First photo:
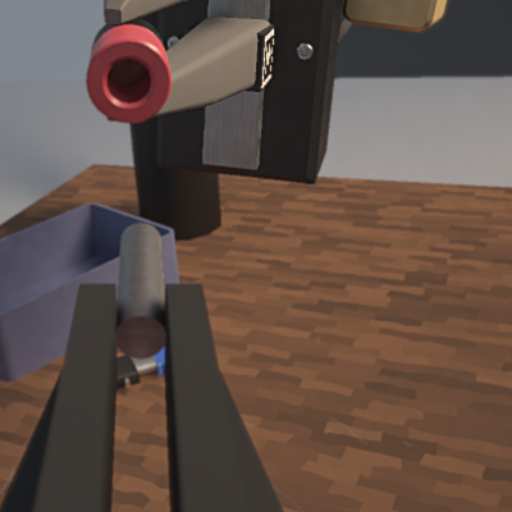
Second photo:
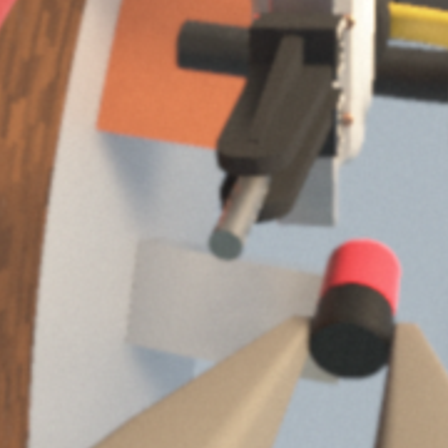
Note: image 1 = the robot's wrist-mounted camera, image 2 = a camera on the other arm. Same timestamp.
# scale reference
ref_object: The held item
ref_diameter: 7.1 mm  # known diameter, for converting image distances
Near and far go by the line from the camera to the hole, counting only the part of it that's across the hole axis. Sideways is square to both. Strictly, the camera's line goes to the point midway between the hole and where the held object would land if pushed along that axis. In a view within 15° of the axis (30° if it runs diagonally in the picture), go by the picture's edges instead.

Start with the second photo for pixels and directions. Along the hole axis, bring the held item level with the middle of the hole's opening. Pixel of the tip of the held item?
(222, 252)

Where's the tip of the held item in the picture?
(225, 245)

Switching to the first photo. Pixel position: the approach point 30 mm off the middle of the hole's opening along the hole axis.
(130, 137)

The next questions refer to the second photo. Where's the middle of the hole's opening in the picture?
(362, 269)

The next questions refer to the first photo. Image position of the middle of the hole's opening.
(129, 82)

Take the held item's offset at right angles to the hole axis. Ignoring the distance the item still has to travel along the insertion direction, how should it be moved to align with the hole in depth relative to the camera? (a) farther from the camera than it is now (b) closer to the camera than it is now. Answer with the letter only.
b

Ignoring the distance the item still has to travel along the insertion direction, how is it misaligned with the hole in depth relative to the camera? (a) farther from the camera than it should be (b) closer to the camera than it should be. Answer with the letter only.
a

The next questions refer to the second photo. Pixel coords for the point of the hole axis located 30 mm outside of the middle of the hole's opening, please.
(376, 193)

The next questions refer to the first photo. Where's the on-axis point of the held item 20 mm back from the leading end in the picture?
(140, 300)

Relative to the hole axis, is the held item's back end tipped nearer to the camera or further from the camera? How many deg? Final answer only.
1 degree further

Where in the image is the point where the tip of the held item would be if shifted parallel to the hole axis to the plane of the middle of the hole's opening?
(140, 235)

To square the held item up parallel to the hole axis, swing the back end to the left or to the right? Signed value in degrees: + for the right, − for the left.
+1

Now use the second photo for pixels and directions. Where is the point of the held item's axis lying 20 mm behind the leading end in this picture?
(246, 197)

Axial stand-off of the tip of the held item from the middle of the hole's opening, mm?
2.3 mm

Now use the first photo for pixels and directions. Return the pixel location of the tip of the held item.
(140, 241)

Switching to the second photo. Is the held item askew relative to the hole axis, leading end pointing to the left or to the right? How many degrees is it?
1 degree right
